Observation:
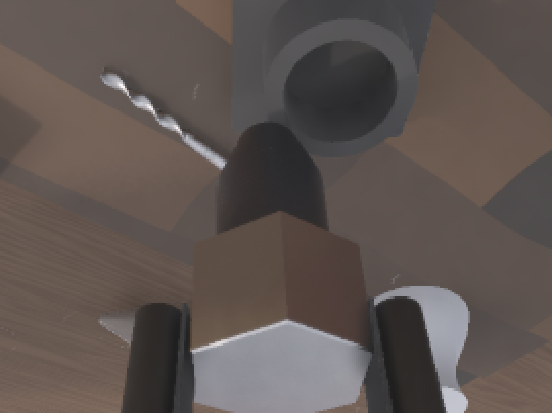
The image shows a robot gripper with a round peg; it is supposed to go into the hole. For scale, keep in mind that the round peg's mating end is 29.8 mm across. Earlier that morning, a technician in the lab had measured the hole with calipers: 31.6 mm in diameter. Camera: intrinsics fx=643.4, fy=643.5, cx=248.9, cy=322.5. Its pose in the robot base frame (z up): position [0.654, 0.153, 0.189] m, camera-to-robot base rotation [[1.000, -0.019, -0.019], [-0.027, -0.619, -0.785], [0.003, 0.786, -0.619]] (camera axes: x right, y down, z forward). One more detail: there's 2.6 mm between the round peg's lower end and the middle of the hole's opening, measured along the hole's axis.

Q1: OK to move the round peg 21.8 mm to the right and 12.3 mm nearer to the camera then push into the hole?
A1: Not yet. Tilt the round peg's back end 3.5° nearer to the camera, pivoting on its tip. Then make that move, and slide it straight in.

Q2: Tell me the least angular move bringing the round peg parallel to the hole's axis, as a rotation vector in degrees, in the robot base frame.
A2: [-3, -1, 0]

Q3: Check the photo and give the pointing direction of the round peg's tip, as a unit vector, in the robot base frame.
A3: [-0.02, 0.06, -1.00]

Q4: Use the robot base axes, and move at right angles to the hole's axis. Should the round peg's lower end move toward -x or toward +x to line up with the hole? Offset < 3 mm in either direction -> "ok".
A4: +x

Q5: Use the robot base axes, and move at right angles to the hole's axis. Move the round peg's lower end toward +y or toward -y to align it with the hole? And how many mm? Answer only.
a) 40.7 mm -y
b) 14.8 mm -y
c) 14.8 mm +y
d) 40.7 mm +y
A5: c
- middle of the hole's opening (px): (339, 94)
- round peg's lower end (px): (267, 146)
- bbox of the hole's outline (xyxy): [283, 40, 397, 142]
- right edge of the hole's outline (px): (397, 87)
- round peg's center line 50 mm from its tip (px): (274, 280)
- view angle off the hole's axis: 33.1°
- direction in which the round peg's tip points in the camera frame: [-0.02, -0.82, 0.57]
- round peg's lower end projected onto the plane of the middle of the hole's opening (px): (267, 141)
